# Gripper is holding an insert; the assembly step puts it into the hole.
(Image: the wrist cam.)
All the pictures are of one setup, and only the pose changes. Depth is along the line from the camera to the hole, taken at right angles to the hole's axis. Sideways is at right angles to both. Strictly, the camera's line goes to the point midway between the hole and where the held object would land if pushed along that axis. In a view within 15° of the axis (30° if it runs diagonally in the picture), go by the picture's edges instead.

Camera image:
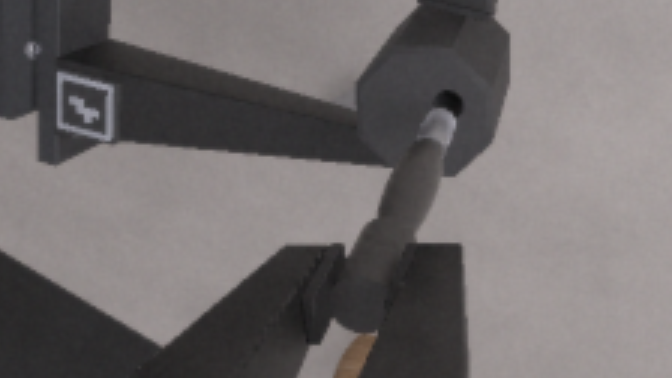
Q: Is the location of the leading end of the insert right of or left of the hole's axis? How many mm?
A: 0.0 mm

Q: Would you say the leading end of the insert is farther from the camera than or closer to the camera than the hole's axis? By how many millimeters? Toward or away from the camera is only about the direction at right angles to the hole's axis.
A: 0.0 mm

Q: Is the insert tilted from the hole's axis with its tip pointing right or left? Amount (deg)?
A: 0 deg
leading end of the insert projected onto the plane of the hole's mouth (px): x=448, y=105
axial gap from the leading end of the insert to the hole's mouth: 11.7 mm

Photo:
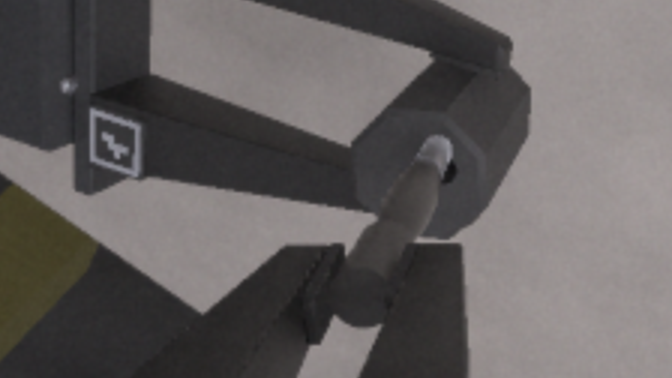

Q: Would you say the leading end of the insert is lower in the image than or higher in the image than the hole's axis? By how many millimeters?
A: higher, 5.2 mm

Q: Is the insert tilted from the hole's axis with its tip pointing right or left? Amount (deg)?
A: left, 8 deg
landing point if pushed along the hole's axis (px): x=439, y=147
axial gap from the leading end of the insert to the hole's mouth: 1.7 mm

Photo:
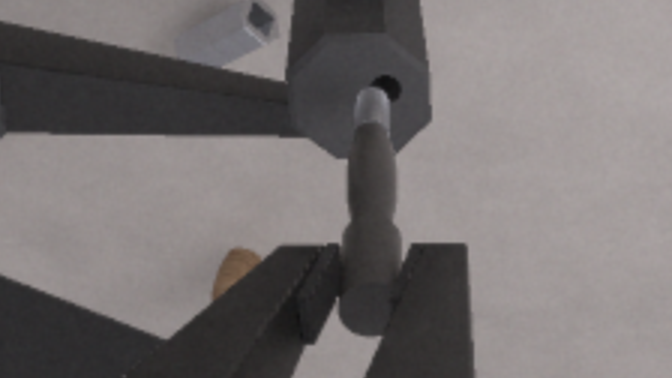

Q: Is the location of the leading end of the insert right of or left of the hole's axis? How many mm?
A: left, 2.9 mm

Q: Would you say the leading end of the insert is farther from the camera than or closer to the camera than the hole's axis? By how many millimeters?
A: closer, 2.4 mm

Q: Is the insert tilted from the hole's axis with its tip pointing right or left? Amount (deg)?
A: right, 1 deg
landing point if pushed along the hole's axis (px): x=371, y=79
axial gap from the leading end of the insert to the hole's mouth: 10.1 mm

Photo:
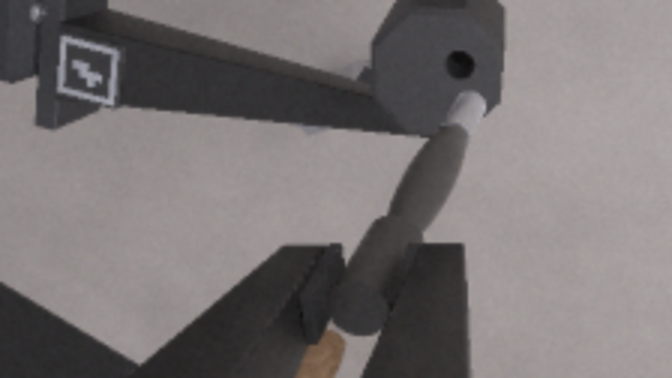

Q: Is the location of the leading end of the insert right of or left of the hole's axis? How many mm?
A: right, 3.8 mm

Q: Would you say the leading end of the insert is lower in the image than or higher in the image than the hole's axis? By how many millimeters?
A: lower, 1.5 mm

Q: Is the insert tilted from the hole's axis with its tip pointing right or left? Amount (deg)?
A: right, 9 deg
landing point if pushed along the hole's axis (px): x=476, y=71

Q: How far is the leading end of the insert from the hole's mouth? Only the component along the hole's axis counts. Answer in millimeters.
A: Hard to tell from nearly end-on: about 13 to 39 mm. A look from the side would help.
